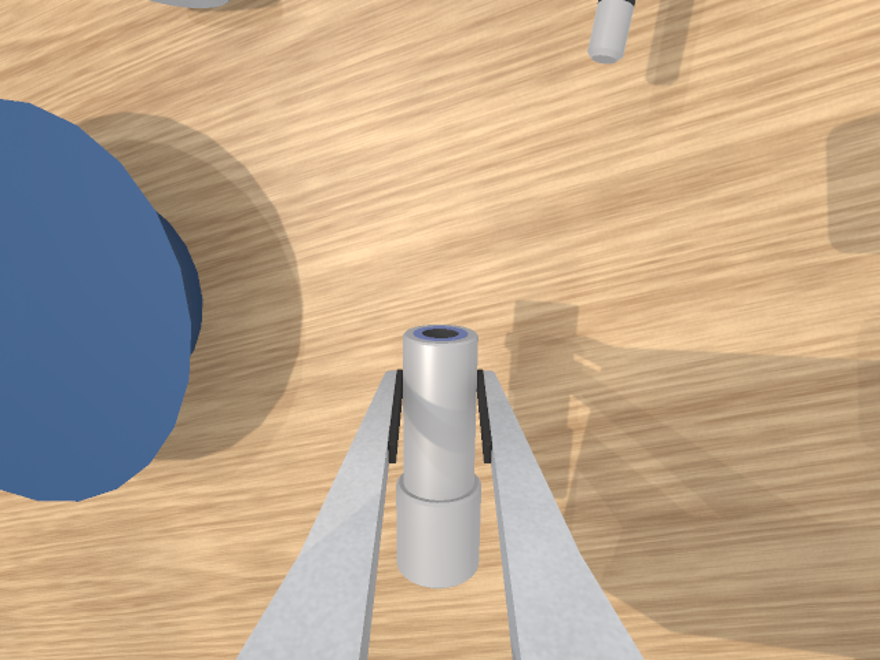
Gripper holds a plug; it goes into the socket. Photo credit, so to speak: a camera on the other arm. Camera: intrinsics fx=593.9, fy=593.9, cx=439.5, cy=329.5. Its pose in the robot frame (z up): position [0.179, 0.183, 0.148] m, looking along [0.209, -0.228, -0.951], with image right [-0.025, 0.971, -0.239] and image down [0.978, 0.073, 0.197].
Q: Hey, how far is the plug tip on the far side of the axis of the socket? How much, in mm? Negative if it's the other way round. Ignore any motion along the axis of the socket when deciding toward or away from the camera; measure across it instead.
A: 12

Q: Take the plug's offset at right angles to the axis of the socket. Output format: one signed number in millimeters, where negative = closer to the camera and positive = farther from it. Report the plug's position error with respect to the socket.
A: 12

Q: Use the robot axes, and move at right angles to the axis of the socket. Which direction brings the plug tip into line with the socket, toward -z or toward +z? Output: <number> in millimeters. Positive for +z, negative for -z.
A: 15

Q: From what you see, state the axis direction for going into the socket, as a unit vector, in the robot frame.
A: [1.00, 0.00, -0.06]

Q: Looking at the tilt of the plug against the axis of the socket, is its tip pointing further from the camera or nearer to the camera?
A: Nearer

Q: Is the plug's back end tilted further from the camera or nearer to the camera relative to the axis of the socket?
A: Further

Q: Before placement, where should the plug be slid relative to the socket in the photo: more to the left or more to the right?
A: It should be slid more to the left.

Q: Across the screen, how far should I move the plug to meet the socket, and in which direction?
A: 27 mm to the left

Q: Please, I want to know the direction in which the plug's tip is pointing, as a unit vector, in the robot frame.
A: [0.99, -0.14, 0.09]

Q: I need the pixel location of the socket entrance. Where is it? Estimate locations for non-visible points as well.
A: (440, 333)

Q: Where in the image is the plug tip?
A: (604, 59)

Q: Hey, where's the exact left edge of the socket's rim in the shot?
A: (422, 332)

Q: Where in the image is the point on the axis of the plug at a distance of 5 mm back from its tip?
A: (610, 30)

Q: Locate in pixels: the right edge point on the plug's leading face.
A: (616, 61)

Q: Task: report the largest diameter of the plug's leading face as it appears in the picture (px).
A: 25

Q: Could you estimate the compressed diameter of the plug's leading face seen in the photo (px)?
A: 8

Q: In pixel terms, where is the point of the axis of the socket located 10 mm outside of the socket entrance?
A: (441, 280)

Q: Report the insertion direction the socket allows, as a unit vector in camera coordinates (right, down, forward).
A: [-0.01, 0.96, 0.26]

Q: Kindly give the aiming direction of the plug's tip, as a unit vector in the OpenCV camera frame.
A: [-0.18, 0.97, 0.15]

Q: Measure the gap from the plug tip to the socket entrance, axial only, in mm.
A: 49

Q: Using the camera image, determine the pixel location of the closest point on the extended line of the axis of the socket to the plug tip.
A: (443, 49)

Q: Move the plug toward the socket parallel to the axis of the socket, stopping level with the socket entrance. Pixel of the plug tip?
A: (583, 324)

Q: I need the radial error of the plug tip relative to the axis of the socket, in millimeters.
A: 30
